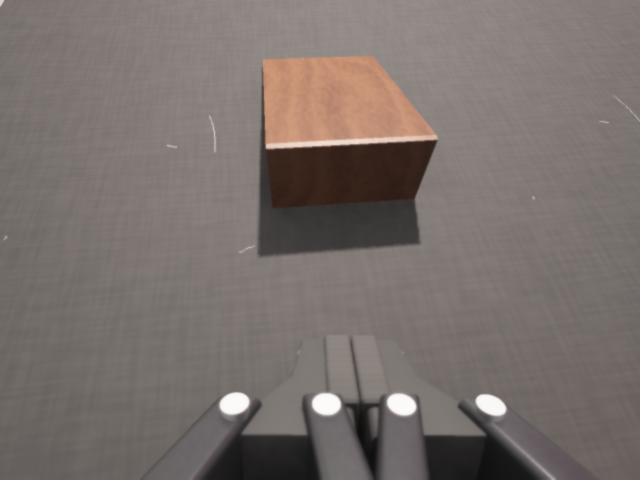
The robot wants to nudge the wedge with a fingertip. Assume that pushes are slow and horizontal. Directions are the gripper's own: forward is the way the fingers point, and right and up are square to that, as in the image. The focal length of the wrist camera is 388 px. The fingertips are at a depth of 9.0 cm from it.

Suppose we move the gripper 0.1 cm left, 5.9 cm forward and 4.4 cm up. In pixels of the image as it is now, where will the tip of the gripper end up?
(335, 148)

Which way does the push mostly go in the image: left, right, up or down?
up

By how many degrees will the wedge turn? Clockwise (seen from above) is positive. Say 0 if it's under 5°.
0

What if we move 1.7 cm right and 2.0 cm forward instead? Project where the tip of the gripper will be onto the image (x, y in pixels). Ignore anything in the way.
(399, 328)

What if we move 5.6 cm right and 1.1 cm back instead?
(616, 415)

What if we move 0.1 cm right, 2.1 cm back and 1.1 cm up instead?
(369, 411)

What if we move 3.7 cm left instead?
(186, 376)

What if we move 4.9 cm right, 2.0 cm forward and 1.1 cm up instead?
(520, 295)
